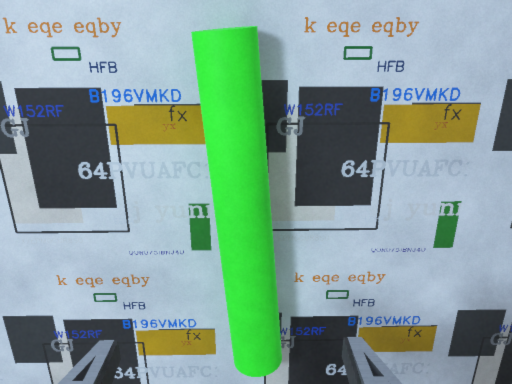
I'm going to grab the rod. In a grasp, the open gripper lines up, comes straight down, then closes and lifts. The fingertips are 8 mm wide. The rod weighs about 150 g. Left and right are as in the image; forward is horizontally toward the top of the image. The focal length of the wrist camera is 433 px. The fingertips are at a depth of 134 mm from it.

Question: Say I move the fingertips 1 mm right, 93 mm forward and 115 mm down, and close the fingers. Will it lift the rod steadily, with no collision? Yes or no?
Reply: No
